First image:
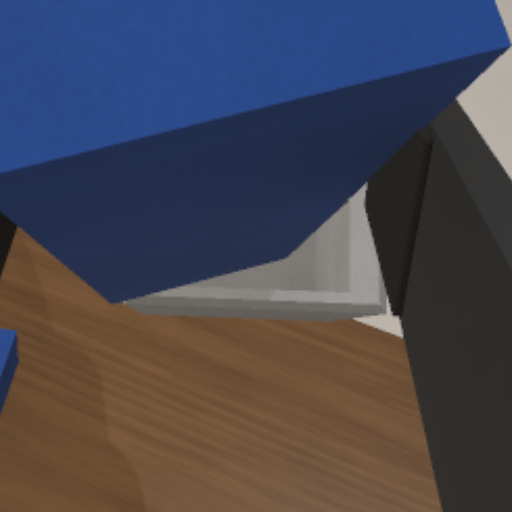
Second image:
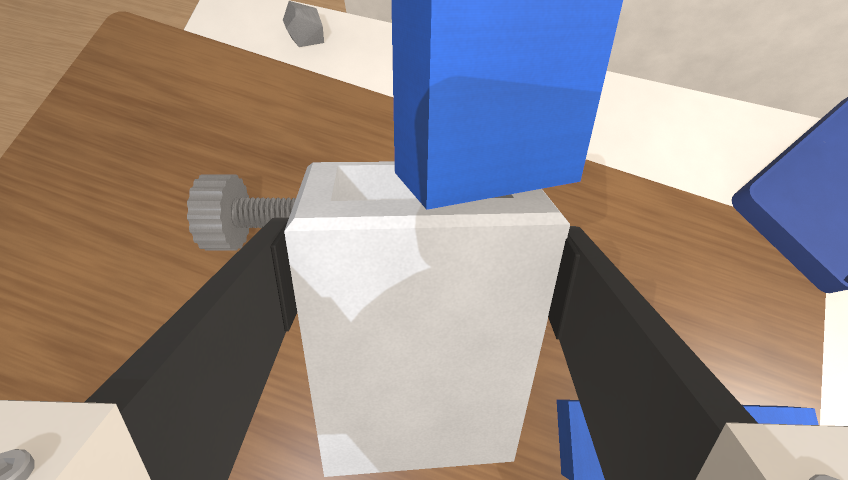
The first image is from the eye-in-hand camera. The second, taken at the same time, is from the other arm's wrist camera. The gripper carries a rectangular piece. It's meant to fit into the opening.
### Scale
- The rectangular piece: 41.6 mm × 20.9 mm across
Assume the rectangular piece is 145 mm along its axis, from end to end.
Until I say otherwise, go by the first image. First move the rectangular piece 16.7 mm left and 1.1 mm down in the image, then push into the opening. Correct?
No. That move goes the wrong way. Twist the rectangular piece 17° clockwise, as seen from its rear end. Shift the rectangular piece 16.7 mm right and 1.1 mm down in the image. Then slide it straight in.
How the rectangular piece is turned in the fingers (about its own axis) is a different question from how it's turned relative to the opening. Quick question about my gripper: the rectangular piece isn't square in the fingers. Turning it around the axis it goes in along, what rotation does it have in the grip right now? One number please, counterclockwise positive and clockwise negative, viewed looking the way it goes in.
17°
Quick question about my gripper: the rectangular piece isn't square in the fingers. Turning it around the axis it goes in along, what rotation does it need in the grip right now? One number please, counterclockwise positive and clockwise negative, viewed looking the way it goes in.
-17°
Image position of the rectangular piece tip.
(188, 237)
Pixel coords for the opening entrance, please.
(260, 242)
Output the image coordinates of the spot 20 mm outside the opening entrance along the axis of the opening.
(267, 232)
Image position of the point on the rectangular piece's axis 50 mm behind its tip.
(191, 200)
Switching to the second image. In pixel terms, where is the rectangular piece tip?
(486, 177)
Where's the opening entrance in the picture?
(420, 180)
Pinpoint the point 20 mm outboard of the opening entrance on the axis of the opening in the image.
(422, 98)
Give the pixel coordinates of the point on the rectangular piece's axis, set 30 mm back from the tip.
(500, 48)
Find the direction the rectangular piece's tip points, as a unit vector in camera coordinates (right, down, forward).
[-0.02, 0.84, 0.54]
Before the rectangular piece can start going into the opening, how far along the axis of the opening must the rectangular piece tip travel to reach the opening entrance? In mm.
0.9 mm
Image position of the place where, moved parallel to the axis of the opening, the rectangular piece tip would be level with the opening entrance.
(486, 180)
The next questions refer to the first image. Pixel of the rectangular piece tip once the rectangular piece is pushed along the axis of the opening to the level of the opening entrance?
(188, 237)
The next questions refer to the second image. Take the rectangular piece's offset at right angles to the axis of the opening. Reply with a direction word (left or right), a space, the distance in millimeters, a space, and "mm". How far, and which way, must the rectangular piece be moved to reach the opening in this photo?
left 16.6 mm
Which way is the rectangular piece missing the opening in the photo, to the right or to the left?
It's missing it to the right.
